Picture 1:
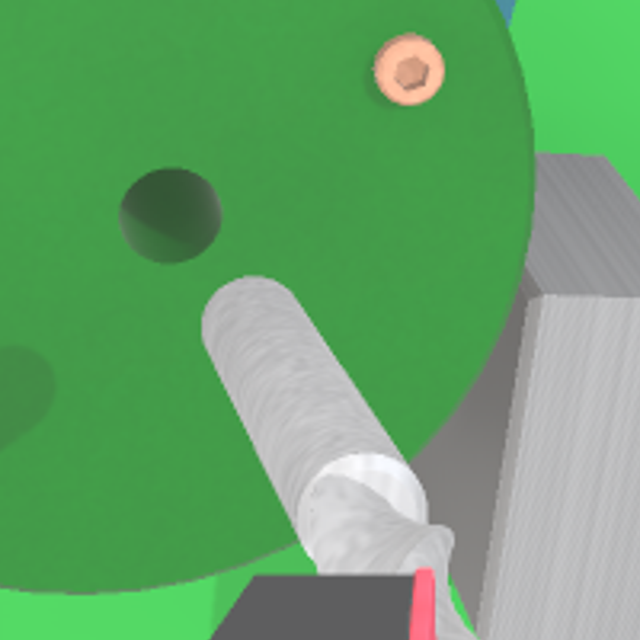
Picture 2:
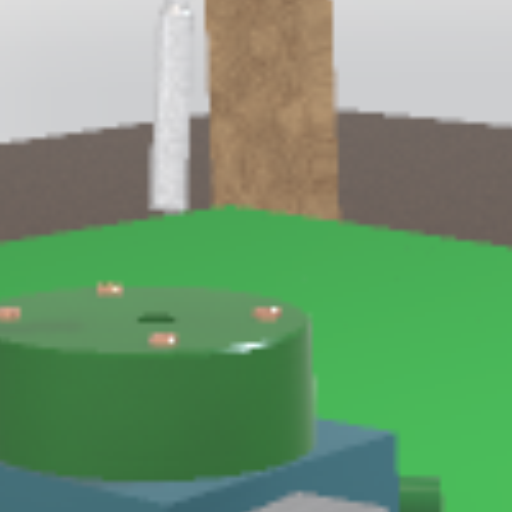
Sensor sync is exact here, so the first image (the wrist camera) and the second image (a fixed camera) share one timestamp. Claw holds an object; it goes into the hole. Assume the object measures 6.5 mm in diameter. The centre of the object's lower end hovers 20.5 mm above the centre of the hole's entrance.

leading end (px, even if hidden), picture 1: (251, 324)
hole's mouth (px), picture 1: (170, 216)
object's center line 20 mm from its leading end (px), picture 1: (304, 415)
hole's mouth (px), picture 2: (156, 319)
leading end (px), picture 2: (167, 211)
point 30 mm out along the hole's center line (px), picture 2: (150, 160)
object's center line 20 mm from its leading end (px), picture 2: (172, 104)
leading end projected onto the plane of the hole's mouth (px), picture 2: (172, 319)
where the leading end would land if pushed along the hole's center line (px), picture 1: (208, 203)
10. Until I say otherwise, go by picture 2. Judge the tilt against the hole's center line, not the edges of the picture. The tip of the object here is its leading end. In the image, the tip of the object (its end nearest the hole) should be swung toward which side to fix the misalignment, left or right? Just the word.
right
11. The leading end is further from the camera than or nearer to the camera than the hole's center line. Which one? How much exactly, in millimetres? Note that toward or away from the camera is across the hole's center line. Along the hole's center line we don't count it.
0.5 mm nearer
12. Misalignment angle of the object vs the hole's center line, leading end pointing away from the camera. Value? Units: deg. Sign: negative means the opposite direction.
-8.8
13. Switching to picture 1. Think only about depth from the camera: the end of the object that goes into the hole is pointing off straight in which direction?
Away from the camera
